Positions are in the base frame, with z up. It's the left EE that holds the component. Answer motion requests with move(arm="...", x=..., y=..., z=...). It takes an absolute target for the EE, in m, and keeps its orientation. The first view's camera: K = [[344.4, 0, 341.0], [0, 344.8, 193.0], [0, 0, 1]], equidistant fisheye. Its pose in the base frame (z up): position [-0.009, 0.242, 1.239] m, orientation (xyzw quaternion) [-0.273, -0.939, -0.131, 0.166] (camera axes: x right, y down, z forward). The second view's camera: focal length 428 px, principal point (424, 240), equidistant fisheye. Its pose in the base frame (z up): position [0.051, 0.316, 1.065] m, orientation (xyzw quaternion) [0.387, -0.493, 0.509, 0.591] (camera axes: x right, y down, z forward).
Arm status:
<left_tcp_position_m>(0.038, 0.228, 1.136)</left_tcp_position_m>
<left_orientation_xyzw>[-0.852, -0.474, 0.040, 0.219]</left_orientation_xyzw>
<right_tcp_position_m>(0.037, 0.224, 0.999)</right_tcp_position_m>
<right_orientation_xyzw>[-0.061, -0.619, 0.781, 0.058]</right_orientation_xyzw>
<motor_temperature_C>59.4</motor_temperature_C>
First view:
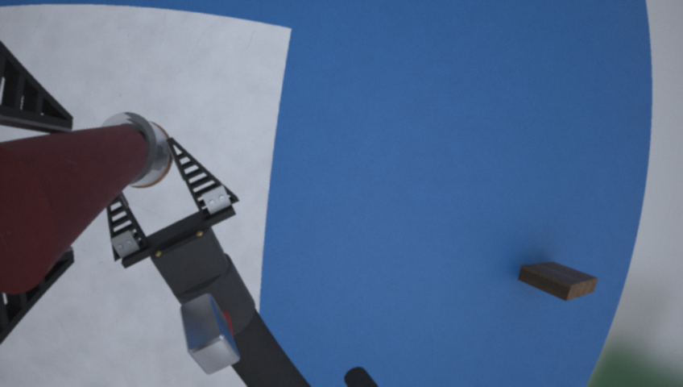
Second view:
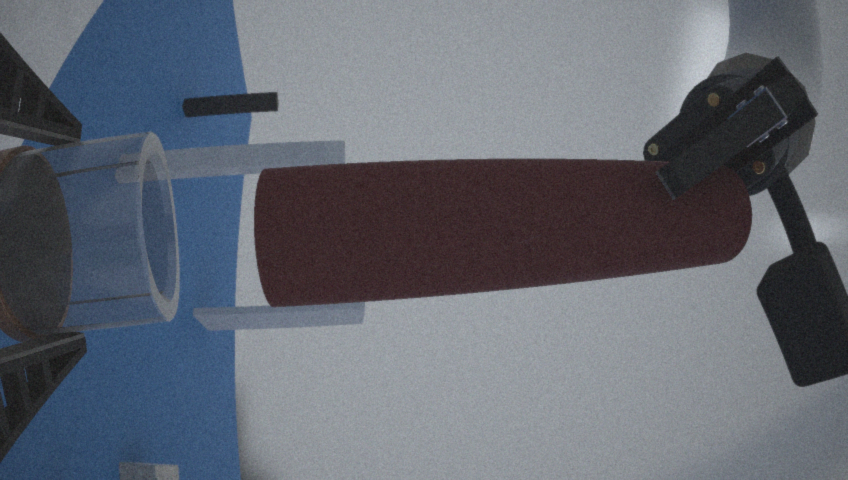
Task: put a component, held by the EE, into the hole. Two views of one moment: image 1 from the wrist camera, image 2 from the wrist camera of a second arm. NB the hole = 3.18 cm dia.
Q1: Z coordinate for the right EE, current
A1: 0.999 m
